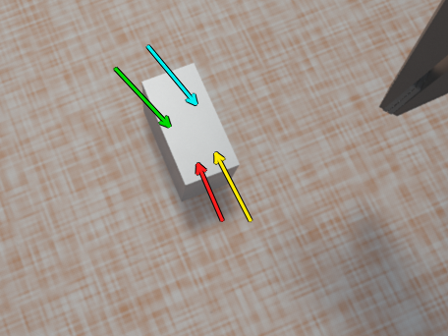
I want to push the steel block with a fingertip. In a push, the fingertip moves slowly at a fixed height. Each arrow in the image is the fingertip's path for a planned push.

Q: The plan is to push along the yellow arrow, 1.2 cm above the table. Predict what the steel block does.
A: It slides, and turns counterclockwise by about 20° (seen from above).
